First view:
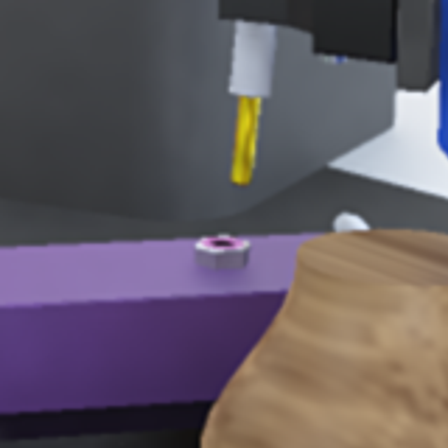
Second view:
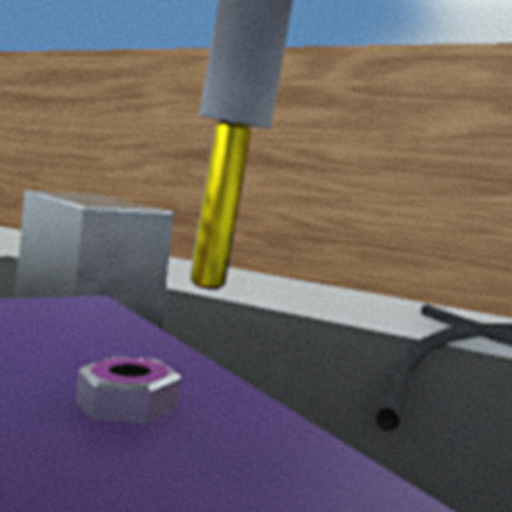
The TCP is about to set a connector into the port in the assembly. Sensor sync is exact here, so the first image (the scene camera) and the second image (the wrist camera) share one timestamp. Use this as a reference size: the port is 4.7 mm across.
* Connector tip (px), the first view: [240, 184]
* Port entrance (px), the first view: [222, 243]
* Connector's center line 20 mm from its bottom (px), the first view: [251, 82]
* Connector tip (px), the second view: [206, 286]
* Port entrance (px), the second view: [130, 370]
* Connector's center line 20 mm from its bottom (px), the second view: [238, 104]
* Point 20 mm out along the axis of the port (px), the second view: [147, 189]
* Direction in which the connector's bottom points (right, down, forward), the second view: [-0.17, 0.98, 0.04]
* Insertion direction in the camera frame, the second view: [-0.10, 1.00, 0.00]
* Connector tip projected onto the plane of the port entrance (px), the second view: [197, 379]
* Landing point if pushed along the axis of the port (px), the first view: [238, 234]
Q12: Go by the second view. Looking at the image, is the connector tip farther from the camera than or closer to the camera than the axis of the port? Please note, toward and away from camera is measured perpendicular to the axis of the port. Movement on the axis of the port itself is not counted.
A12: Closer
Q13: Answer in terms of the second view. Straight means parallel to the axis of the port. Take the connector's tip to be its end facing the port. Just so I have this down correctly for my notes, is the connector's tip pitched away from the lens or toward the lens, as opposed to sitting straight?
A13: Away
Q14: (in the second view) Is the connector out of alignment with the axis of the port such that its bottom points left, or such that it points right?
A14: Left
